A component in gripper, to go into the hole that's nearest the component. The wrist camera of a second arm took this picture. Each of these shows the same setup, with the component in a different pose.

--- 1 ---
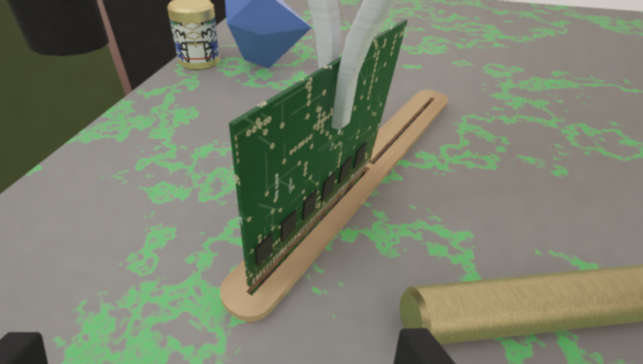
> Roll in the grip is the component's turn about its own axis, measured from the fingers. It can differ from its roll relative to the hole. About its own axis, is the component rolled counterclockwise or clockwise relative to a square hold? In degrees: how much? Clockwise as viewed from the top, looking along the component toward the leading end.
0°

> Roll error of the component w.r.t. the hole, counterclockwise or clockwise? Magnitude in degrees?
0°

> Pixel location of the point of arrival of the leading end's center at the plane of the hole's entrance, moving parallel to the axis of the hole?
(318, 219)

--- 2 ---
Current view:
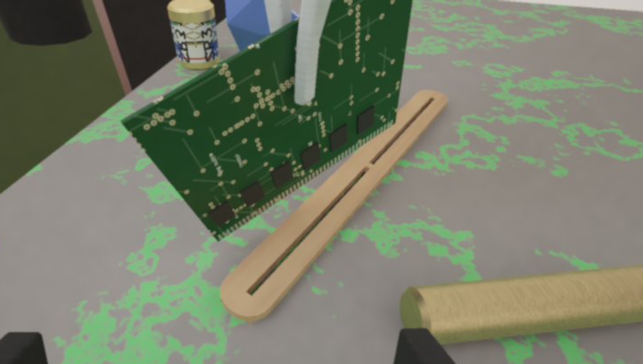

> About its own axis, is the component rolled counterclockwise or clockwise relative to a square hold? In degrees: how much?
clockwise, 20°

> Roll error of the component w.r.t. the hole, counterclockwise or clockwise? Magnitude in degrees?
clockwise, 21°

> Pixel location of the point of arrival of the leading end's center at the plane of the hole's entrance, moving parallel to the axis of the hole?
(307, 204)

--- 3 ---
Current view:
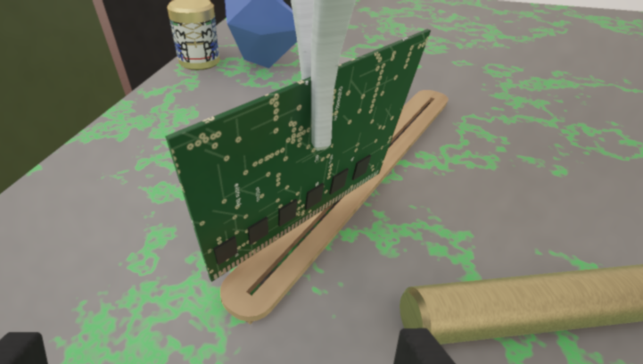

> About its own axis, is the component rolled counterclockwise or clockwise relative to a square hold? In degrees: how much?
counterclockwise, 27°

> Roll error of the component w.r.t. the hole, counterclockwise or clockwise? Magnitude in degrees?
clockwise, 14°

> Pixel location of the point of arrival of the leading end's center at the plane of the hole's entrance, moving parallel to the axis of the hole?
(305, 226)

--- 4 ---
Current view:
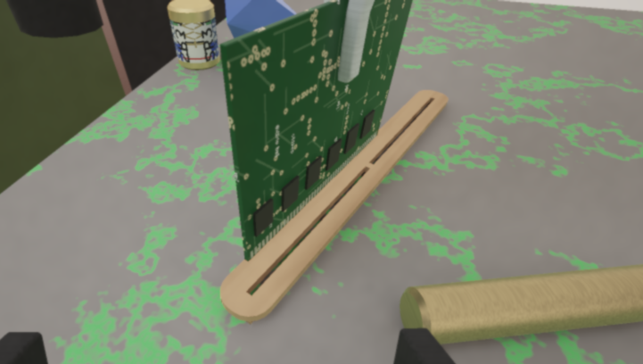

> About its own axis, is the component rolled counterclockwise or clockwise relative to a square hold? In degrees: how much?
0°

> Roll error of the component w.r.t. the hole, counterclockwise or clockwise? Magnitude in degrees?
0°

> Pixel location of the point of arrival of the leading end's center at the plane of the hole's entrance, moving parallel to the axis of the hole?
(319, 219)

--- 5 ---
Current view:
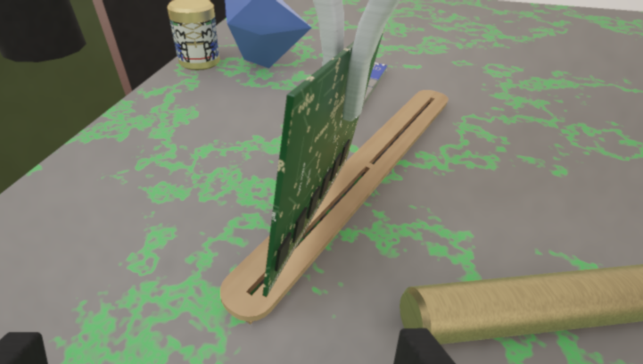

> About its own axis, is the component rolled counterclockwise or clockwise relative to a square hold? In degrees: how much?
counterclockwise, 8°

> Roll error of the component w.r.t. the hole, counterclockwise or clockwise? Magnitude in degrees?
counterclockwise, 13°

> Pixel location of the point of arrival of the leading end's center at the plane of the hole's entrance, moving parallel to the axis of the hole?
(312, 225)

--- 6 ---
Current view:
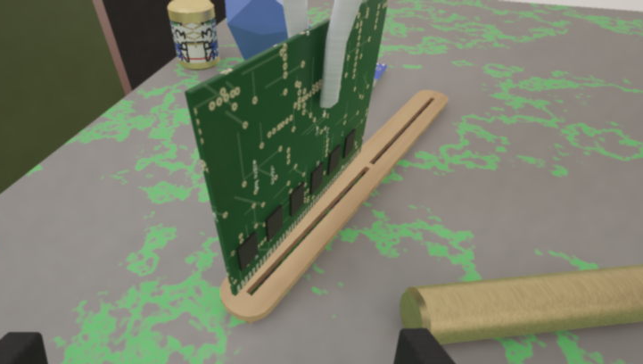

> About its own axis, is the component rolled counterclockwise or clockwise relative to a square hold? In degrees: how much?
clockwise, 30°

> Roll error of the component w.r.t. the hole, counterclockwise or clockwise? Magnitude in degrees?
counterclockwise, 3°

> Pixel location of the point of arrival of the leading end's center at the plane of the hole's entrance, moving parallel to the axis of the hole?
(306, 232)

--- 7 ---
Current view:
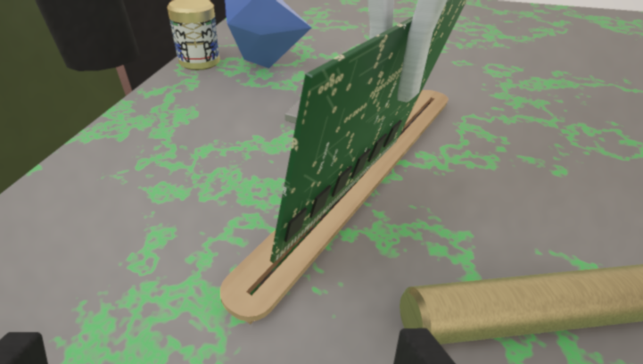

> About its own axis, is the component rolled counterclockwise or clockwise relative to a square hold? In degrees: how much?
0°

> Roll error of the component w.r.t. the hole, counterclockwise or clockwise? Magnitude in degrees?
clockwise, 2°

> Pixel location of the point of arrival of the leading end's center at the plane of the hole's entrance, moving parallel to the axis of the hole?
(339, 218)

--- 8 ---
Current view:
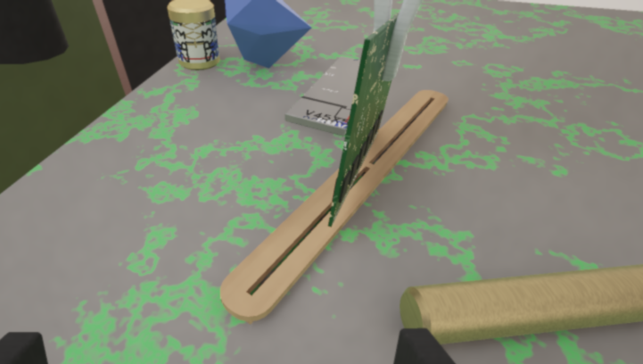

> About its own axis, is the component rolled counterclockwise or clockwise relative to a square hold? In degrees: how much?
0°

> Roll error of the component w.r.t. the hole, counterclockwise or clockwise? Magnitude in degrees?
counterclockwise, 13°

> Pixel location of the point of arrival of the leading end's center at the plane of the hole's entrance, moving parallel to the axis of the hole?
(355, 180)
